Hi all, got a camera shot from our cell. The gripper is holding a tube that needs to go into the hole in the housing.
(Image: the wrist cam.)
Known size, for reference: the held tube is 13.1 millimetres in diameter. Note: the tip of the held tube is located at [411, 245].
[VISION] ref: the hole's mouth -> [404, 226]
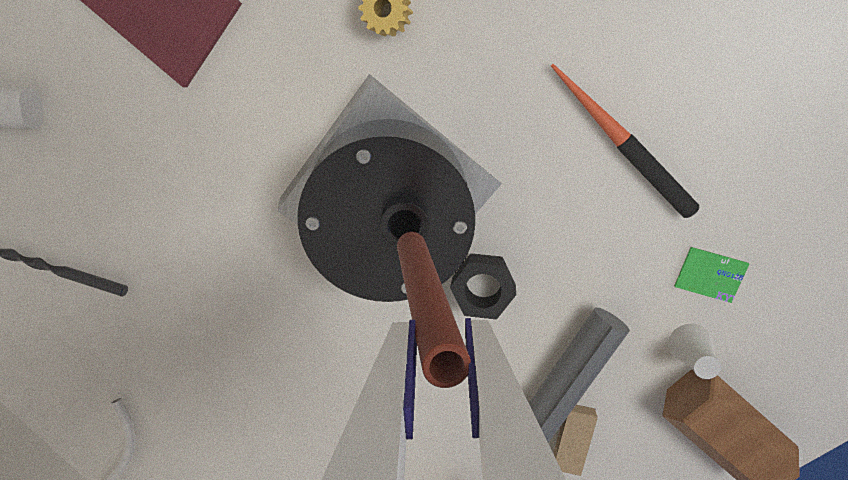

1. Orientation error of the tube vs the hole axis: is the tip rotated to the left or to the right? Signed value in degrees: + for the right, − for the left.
-4

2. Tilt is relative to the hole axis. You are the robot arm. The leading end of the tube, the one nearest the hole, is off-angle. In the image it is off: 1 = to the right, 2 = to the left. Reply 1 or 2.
2
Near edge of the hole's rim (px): [404, 211]
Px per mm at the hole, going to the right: 2.1

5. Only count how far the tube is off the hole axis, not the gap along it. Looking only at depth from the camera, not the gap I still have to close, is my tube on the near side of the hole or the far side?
It's on the far side.
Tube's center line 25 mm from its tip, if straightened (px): [411, 270]
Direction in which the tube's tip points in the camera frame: [-0.11, -0.27, 0.96]
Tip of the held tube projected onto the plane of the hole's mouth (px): [411, 236]

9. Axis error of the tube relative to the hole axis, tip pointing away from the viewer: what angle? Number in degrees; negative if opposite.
7

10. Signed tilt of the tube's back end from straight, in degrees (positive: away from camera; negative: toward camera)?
-7°
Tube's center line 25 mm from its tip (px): [416, 263]
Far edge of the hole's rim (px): [404, 240]
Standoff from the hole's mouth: 10.7 mm

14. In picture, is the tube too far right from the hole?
Yes

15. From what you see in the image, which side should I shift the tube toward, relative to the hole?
The left
